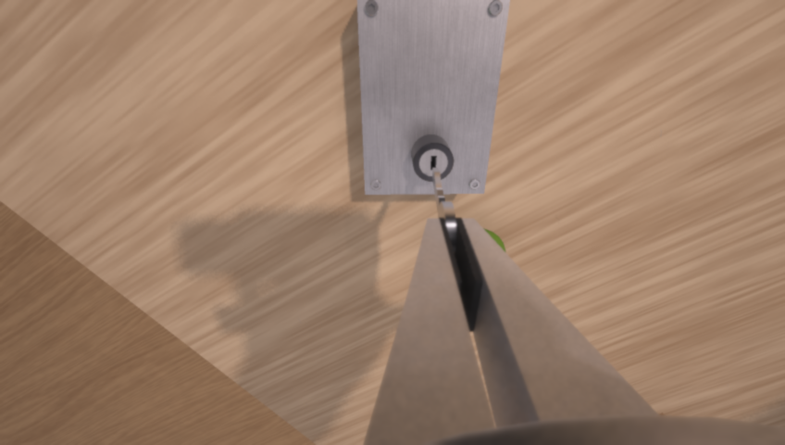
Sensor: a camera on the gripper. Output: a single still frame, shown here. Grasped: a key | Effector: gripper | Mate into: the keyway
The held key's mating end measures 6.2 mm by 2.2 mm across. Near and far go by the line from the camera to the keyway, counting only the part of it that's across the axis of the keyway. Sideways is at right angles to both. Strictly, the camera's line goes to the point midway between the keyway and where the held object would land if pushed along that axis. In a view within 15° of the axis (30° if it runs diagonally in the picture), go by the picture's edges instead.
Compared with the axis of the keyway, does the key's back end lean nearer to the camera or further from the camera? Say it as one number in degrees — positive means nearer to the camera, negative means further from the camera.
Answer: -9.7
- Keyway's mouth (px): (433, 163)

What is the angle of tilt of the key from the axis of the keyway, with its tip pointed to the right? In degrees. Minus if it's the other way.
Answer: 4.6

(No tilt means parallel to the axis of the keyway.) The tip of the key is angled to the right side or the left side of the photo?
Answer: It is angled to the right side.
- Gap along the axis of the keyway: 9.6 mm
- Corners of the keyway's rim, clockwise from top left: (430, 155), (436, 155), (435, 170), (430, 170)

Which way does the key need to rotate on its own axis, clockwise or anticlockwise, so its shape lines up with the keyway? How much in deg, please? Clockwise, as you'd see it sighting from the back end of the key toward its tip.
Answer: 0.0°
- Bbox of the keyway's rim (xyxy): [430, 155, 436, 170]
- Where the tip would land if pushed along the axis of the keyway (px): (432, 161)
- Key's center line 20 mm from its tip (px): (440, 198)

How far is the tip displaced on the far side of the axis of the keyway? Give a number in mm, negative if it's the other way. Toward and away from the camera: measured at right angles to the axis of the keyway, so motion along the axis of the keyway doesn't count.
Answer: -0.6
